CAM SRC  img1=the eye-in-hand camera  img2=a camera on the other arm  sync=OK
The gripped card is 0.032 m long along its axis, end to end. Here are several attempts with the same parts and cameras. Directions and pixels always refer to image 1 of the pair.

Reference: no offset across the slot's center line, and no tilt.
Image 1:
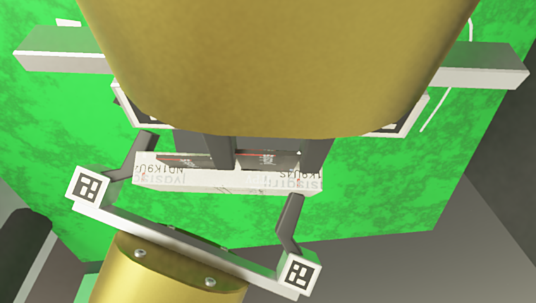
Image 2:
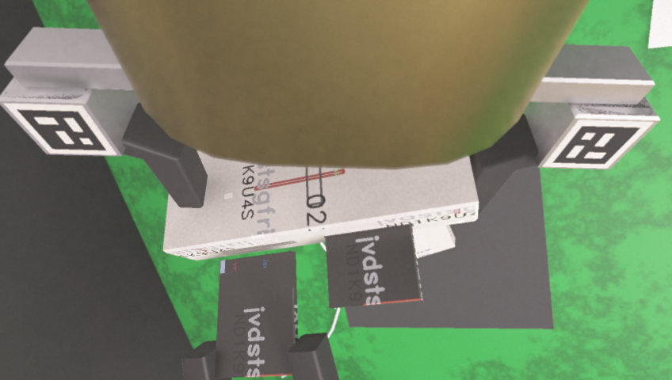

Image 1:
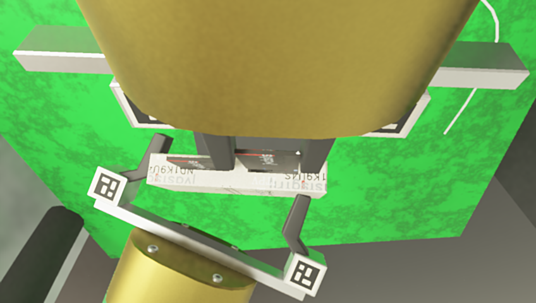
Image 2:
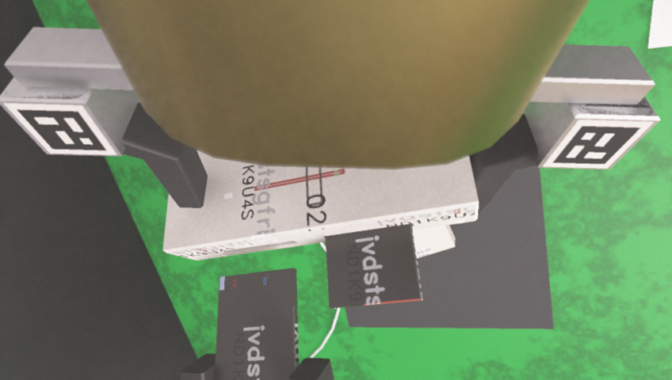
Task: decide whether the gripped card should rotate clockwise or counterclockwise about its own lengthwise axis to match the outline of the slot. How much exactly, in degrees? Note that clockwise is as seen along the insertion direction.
0 degrees

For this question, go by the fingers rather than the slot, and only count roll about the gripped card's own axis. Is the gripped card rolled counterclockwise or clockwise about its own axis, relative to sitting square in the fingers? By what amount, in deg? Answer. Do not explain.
1 degree clockwise

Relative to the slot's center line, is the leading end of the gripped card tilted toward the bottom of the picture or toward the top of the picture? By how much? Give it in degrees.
0 degrees

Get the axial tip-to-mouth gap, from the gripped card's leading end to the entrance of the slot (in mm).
8

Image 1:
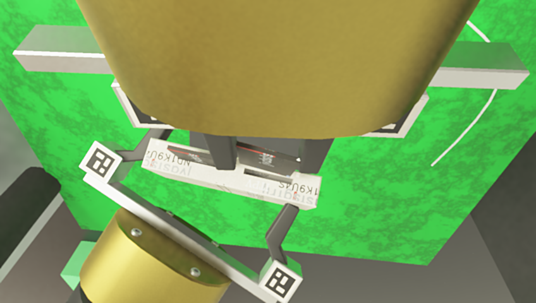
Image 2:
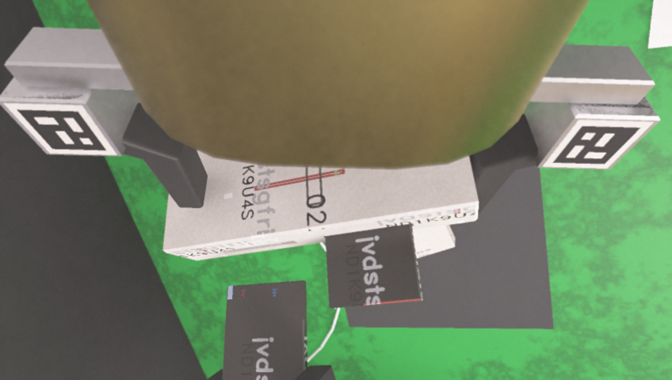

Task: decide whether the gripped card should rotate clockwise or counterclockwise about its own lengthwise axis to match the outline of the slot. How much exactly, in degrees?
3 degrees counterclockwise

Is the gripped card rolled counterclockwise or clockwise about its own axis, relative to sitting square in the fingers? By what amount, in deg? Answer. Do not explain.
13 degrees clockwise

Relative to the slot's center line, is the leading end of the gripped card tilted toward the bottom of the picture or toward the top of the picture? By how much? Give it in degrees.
1 degree down

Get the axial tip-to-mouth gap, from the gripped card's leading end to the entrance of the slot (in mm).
11
